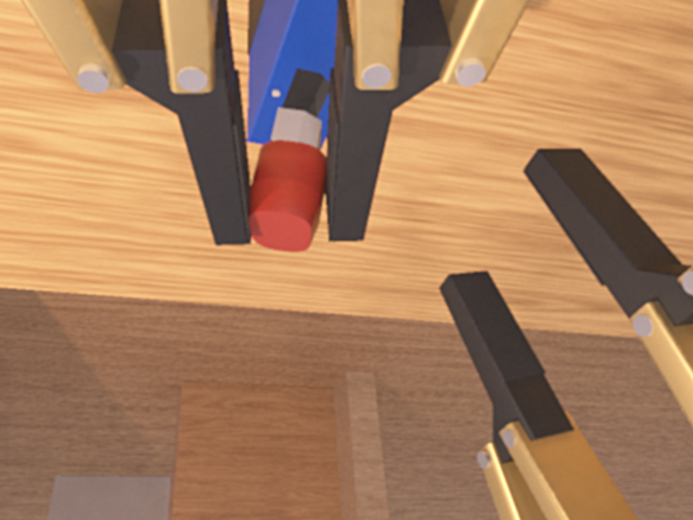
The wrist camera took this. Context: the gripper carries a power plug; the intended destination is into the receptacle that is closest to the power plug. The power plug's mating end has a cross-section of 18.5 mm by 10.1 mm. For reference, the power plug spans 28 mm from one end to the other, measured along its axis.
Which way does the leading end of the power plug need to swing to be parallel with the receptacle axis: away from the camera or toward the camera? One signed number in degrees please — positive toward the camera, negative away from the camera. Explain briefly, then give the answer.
Leading end at (300, 134)
20 mm back along its center line: (286, 204)
If it were straight, that would be at (303, 199)
The difference has a component of 4.9 px away from the camera
At about 2.69 px/mm, that's 4.9 / 2.69 = 1.8 mm
Its back end leans asin(1.8 / 20) = 5° that way, so its leading end points toward the camera
So: -5

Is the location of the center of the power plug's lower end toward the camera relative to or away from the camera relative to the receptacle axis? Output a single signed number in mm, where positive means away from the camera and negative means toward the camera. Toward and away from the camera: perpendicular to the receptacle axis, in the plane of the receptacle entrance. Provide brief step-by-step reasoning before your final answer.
Leading end at (300, 134), receptacle at (305, 99)
Gap along the axis ≈ 15.4 mm
Pushed straight in, it lands at (298, 90)
Its miss has a component of 8.7 px toward the camera
Scale that way ≈ 2.89 px/mm
Offset = 8.7 / 2.89 = 3.0 mm
So: -3.0

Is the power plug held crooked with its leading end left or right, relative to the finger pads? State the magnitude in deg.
11° right

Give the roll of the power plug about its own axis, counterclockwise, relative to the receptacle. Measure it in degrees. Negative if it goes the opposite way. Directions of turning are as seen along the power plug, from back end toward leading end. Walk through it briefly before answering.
Across its leading end, its midline runs from (279, 132) to (321, 137)
Matched to the receptacle, that would run from (280, 128) to (320, 141)
So it's rolled about 17° counterclockwise
So: +17

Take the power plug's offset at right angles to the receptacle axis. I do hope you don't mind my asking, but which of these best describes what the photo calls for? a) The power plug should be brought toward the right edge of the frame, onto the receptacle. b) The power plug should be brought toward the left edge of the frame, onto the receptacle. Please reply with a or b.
a

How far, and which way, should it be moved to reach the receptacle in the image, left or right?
1.7 mm right

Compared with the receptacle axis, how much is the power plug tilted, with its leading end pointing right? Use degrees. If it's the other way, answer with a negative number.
+11

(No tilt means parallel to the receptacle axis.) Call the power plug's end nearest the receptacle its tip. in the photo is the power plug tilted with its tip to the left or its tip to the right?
right
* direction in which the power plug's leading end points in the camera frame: [0.14, -0.86, 0.49]
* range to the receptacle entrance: 16.7 cm
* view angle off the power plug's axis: 53°
